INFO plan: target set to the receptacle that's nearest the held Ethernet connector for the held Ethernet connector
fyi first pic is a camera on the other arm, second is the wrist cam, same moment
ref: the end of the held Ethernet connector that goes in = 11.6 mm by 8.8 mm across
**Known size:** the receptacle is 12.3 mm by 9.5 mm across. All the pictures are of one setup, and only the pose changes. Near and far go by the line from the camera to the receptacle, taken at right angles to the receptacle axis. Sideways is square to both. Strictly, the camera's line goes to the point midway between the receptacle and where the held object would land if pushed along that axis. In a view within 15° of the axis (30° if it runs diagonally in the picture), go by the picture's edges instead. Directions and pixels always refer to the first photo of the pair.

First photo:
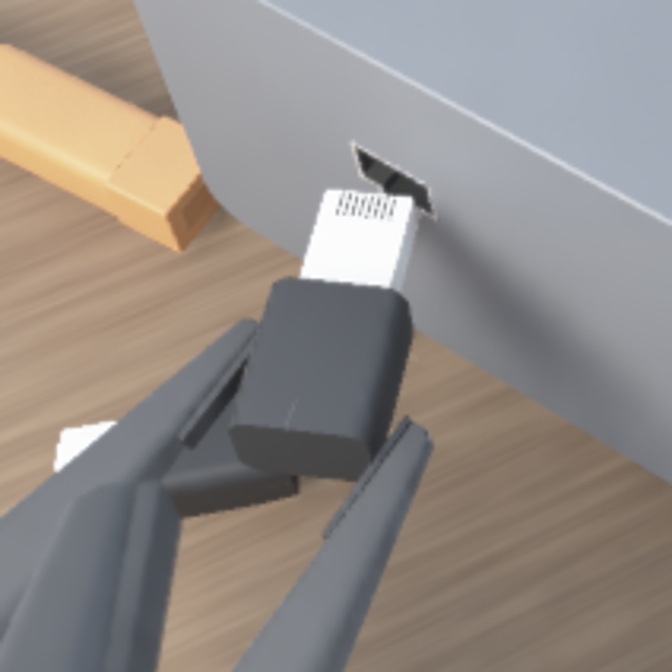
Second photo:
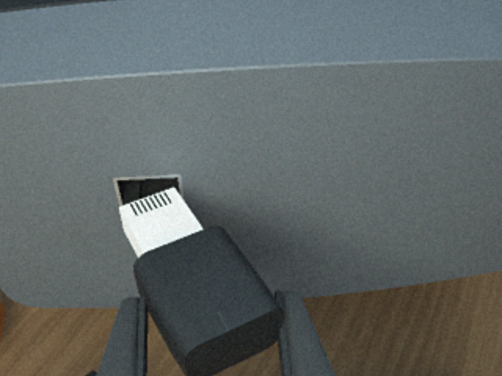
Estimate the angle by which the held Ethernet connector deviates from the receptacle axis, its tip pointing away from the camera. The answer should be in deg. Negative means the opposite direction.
13.6
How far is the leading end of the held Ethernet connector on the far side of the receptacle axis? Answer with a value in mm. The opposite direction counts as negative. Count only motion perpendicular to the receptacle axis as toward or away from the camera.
0.1
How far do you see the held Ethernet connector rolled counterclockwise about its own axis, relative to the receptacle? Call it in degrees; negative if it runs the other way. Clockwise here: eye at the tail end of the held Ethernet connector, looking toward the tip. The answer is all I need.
-1.5
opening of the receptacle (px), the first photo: (394, 180)
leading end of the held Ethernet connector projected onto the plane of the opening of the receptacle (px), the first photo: (394, 181)

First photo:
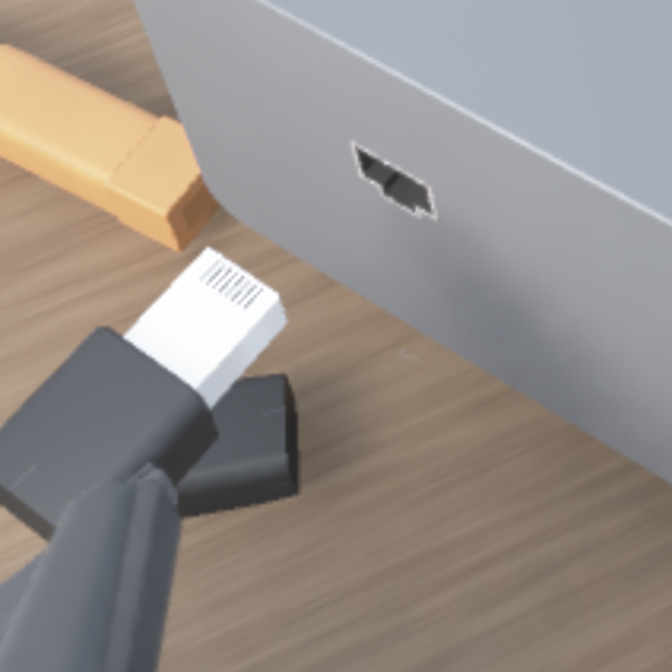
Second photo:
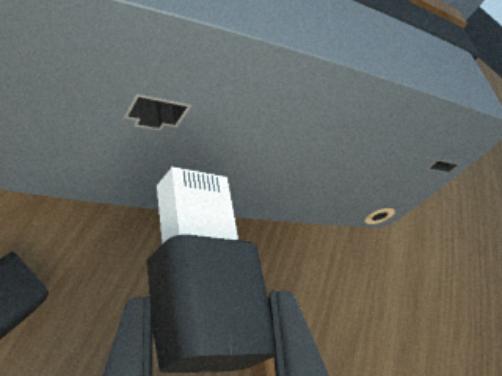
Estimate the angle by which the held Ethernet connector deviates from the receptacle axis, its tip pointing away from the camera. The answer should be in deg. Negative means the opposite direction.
-0.7
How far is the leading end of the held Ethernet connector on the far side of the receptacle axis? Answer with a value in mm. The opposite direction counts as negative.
-9.5
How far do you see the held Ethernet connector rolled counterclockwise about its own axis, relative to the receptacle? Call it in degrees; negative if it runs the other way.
-2.3
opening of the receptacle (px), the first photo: (394, 180)
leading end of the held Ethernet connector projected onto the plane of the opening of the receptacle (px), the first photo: (381, 134)

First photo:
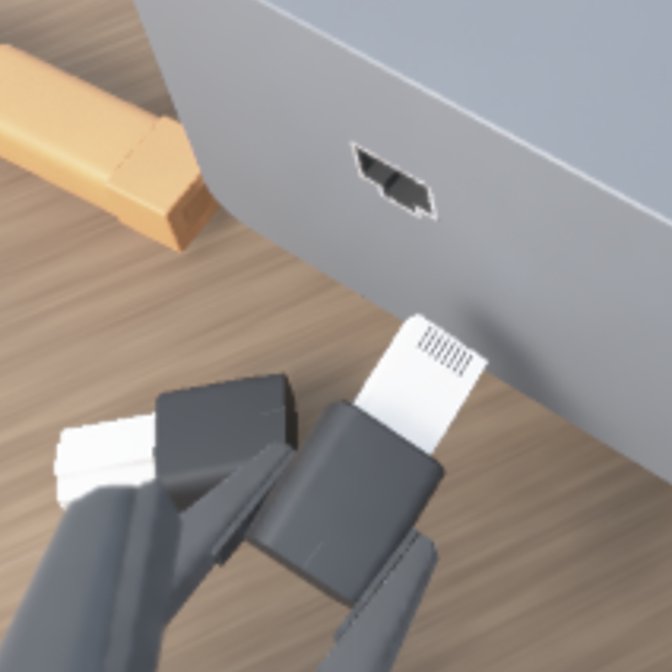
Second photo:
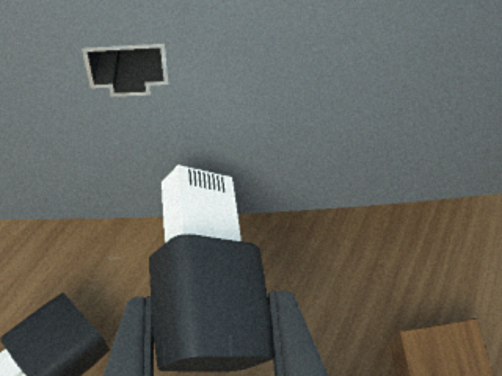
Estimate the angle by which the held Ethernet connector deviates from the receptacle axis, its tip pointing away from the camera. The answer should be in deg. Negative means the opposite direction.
-6.0
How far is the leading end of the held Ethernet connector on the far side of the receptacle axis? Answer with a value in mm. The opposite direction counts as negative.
15.4
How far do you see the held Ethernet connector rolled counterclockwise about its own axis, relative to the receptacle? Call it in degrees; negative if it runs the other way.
-31.6
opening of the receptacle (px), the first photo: (394, 180)
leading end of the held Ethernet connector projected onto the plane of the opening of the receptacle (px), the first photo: (476, 302)

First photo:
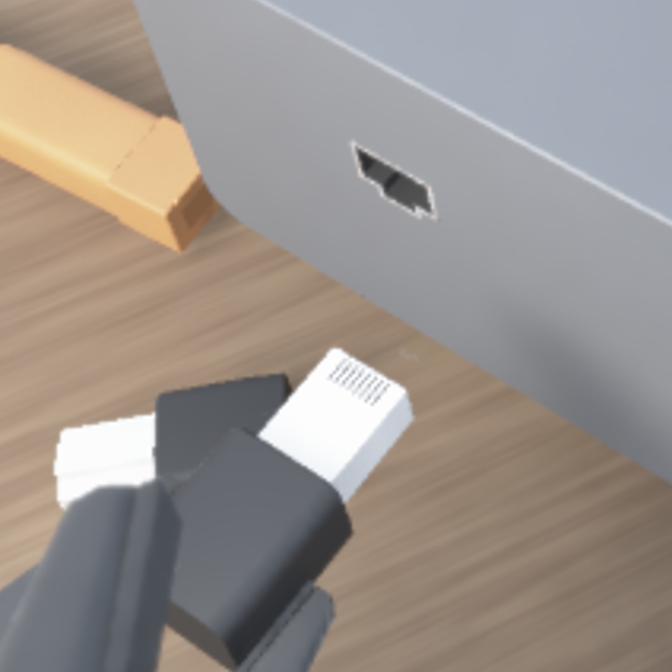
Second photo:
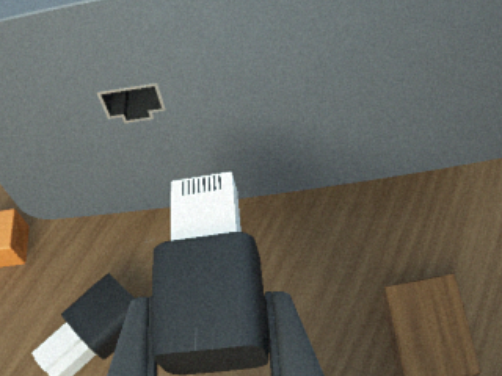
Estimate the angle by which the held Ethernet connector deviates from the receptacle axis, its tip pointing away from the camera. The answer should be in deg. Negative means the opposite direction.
1.8
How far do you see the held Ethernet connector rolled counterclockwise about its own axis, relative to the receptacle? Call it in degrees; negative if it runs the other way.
3.2
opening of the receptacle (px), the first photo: (394, 180)
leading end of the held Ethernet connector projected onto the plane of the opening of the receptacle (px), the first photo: (486, 243)

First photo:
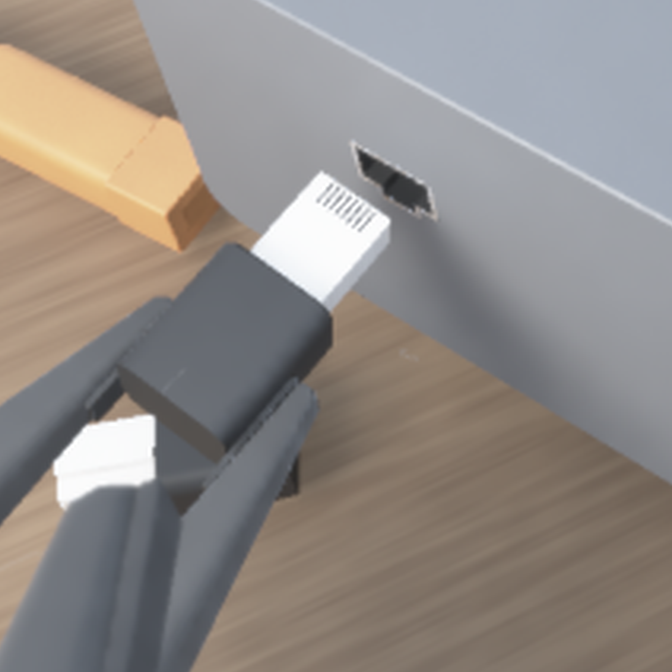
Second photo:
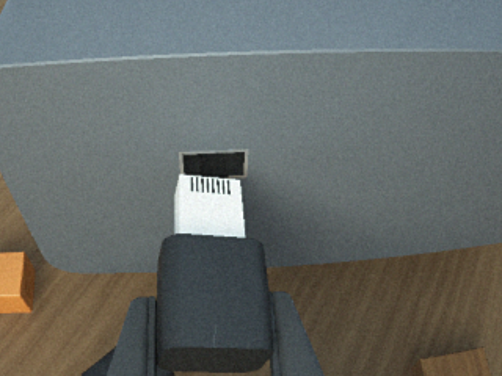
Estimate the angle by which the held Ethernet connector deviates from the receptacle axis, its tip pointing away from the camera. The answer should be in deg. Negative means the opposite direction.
0.0
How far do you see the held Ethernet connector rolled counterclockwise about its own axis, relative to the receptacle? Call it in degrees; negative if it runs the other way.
-11.9
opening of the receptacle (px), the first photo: (394, 180)
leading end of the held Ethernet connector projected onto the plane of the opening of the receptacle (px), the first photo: (384, 174)
